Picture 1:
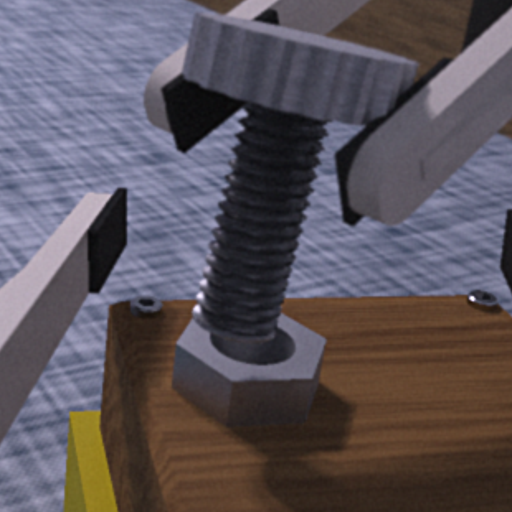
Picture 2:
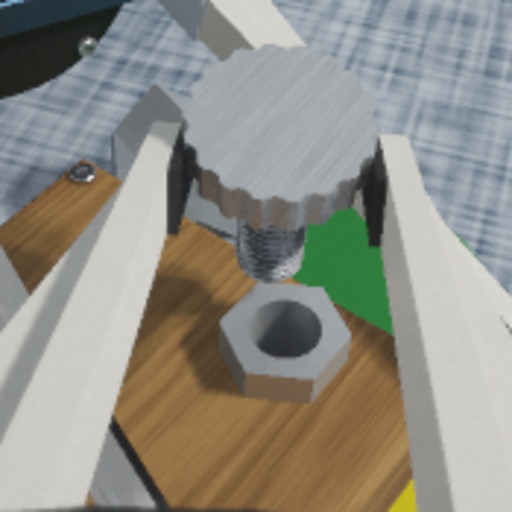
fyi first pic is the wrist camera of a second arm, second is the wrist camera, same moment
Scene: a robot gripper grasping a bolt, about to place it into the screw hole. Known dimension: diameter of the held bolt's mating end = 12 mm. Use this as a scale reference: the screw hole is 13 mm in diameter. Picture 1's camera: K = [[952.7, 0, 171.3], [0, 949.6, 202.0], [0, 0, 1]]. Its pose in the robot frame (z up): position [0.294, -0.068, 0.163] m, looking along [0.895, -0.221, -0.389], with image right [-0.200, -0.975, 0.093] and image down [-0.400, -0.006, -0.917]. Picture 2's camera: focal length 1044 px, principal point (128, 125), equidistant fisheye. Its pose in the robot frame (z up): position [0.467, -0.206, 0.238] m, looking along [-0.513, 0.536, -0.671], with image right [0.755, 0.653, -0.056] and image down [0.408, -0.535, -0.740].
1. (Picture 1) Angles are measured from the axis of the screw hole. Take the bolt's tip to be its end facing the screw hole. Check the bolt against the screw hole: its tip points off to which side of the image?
Left
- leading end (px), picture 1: (233, 326)
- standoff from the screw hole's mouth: 7.9 mm

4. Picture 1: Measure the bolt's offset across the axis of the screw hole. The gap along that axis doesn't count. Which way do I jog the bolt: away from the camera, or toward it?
away

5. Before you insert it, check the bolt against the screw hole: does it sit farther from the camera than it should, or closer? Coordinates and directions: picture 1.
Closer
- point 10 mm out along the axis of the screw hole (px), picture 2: (288, 293)
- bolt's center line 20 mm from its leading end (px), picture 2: (274, 193)

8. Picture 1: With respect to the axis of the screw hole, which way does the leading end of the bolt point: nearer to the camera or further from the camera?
nearer

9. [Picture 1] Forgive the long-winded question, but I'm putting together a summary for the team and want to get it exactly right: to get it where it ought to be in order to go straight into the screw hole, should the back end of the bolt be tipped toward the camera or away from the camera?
Toward
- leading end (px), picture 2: (269, 255)
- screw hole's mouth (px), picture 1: (252, 341)
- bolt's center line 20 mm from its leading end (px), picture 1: (268, 187)
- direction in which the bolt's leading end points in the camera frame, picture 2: [0.07, 0.60, 0.80]
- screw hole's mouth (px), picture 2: (285, 328)
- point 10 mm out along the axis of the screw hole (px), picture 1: (261, 282)
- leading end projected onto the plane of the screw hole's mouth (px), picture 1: (226, 374)
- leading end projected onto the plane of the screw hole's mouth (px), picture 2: (267, 284)

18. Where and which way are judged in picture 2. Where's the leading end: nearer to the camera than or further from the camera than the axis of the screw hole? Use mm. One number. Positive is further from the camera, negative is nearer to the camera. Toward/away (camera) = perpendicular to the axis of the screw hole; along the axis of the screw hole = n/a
9.8

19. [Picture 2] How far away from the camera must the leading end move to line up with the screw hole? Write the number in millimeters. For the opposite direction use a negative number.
-9.8

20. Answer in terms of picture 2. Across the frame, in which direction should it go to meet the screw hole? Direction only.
right

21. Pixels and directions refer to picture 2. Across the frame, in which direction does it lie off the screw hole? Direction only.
left
